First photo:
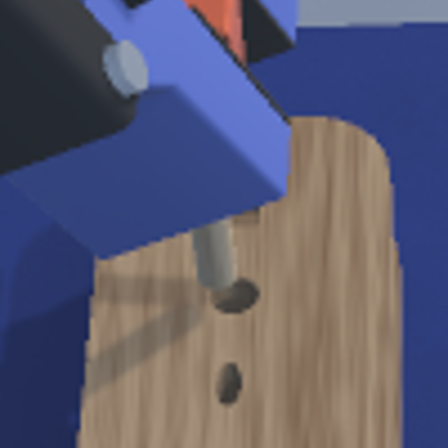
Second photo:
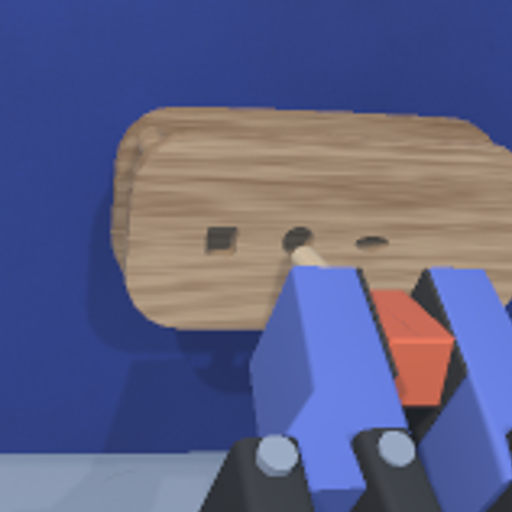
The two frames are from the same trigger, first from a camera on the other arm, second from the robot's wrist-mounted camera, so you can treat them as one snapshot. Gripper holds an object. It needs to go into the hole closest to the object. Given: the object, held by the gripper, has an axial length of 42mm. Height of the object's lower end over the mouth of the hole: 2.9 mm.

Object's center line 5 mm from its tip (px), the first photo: (213, 248)
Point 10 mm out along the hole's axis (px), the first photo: (221, 231)
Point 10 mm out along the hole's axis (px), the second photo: (316, 267)
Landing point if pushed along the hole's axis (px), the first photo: (221, 295)
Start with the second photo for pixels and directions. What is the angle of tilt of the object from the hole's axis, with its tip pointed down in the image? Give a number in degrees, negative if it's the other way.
+3
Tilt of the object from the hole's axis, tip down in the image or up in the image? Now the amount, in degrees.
Down, 3°
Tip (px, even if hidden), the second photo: (302, 257)
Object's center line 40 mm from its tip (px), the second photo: (409, 366)
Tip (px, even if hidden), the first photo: (217, 277)
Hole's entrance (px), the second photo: (298, 242)
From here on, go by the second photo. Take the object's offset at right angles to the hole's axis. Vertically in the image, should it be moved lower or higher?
Higher
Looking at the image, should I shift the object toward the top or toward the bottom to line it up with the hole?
Shift it toward the top of the image.
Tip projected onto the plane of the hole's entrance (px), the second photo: (297, 250)
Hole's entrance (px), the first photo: (233, 295)
